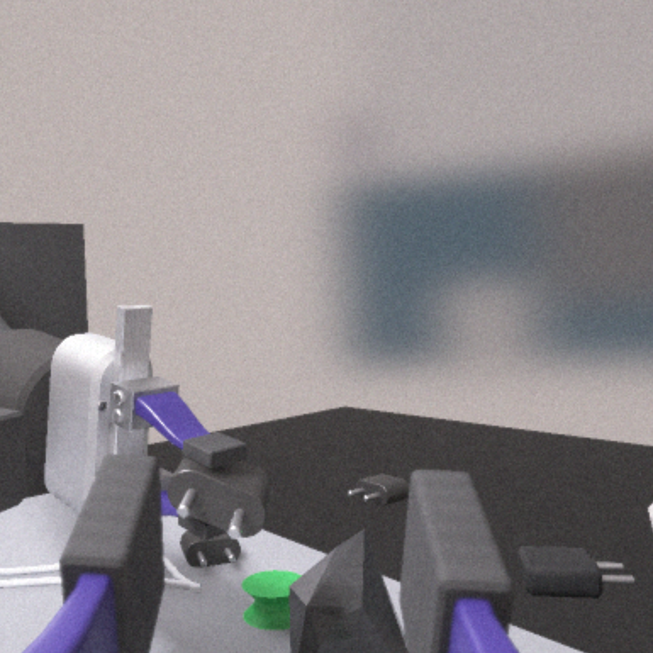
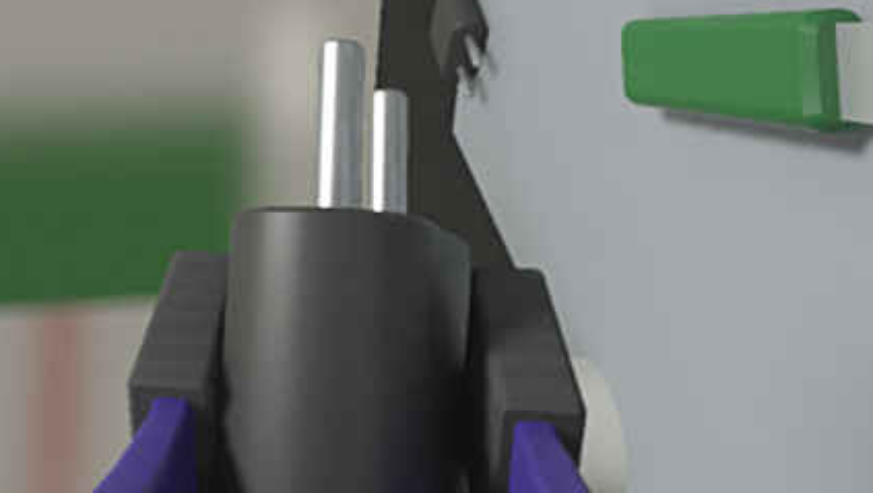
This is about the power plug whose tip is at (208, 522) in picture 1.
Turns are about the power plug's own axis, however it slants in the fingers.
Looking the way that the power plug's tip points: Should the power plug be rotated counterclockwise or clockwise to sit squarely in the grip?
clockwise
